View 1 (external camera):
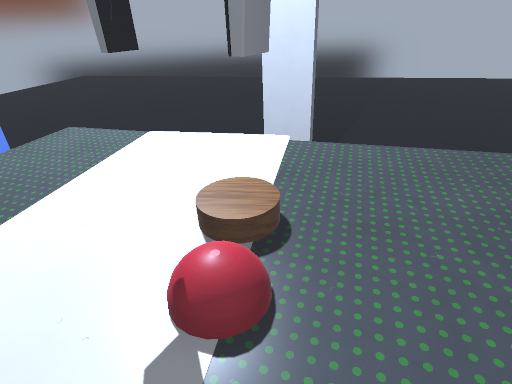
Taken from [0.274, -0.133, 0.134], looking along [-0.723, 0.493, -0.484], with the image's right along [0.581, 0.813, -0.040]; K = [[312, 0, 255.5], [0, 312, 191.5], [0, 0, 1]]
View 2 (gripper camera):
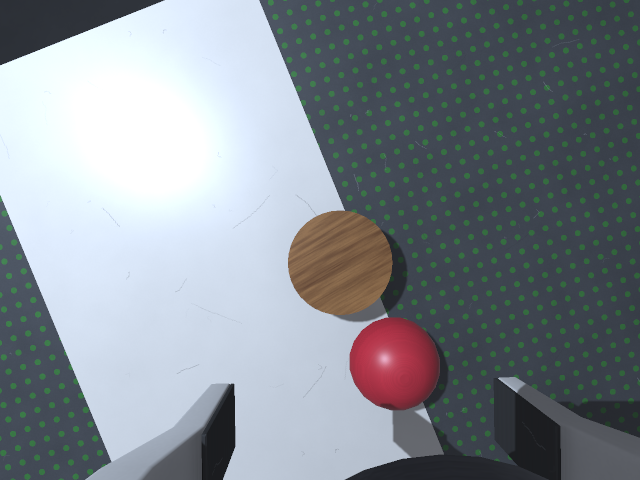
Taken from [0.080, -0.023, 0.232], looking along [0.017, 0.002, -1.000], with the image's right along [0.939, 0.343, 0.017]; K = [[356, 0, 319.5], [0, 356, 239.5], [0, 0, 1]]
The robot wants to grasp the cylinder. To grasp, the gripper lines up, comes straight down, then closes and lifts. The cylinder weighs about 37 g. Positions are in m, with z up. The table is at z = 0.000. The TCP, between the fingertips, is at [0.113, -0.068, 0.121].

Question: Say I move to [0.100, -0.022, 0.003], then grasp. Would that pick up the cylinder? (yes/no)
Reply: yes

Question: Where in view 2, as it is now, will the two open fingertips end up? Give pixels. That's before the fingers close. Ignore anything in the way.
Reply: [280, 249] and [405, 247]

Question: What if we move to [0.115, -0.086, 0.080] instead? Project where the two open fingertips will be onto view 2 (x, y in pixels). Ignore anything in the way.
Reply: [244, 408] and [433, 403]
